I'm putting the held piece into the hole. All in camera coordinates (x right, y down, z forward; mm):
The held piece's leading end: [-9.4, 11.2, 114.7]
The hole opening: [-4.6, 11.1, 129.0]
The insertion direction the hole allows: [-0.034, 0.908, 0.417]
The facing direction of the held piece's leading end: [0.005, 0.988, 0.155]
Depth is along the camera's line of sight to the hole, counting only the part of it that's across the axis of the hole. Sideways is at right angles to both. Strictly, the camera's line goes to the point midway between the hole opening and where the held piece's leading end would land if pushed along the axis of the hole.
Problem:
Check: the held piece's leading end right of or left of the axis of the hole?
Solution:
Left
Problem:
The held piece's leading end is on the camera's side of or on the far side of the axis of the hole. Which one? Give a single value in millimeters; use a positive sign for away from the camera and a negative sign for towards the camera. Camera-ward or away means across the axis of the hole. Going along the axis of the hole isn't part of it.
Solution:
-13
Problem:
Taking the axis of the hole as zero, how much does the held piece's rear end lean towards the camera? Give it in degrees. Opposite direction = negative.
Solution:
-16
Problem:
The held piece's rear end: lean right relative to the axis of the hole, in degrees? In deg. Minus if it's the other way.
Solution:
-1
